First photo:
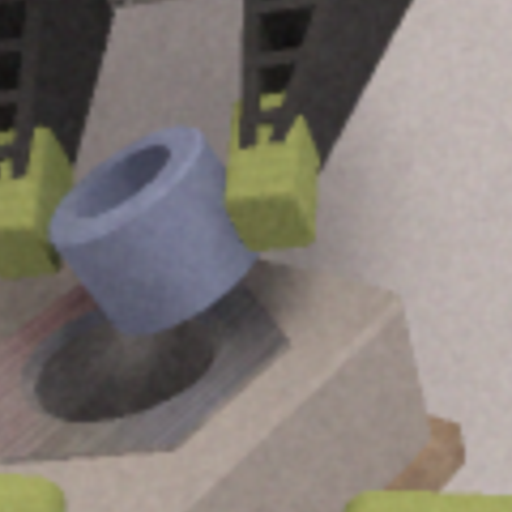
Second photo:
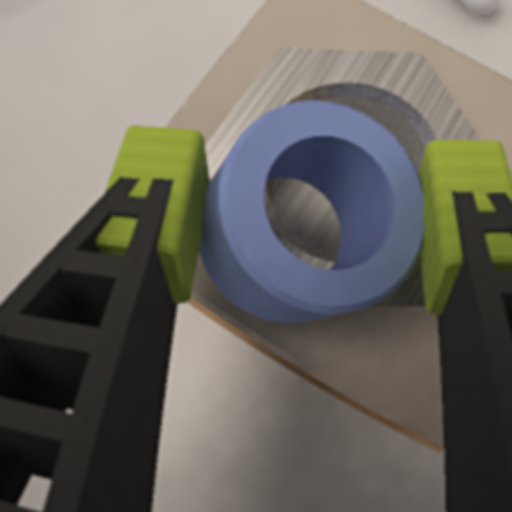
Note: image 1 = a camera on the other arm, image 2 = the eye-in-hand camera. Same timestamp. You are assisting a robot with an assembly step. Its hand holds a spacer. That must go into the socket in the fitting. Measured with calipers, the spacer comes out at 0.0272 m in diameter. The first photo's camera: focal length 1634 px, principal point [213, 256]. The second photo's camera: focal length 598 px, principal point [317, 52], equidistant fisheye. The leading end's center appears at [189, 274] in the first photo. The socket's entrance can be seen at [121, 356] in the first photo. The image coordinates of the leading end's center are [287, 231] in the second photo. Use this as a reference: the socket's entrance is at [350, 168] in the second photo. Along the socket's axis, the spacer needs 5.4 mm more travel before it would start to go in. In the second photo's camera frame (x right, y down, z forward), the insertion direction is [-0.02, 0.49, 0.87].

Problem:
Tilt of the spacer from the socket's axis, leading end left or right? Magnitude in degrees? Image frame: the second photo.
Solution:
18° left
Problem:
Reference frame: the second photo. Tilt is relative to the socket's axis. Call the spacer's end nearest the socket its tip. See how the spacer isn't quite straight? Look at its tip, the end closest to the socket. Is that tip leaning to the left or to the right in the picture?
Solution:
Left
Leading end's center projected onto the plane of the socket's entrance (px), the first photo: [197, 304]
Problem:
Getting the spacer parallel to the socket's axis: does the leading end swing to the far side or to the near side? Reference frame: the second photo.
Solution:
Far side
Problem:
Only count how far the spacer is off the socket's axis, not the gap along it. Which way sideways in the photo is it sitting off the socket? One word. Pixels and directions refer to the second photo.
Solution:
left
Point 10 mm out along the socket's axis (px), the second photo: [354, 147]
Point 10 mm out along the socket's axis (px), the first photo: [103, 300]
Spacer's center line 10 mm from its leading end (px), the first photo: [152, 224]
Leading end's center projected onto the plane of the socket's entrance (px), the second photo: [288, 239]
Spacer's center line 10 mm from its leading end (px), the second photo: [309, 216]
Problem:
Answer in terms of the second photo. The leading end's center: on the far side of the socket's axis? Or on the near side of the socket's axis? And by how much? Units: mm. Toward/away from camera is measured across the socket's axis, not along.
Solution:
12.6 mm to the near side
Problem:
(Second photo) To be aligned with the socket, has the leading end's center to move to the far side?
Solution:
Yes
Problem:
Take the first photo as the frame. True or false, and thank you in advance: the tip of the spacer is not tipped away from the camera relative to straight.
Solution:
True
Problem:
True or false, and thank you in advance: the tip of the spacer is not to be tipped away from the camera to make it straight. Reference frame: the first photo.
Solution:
False
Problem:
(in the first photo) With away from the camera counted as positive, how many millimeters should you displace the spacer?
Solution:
-7.8 mm
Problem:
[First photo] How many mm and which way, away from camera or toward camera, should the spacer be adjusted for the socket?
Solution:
7.8 mm toward the camera.
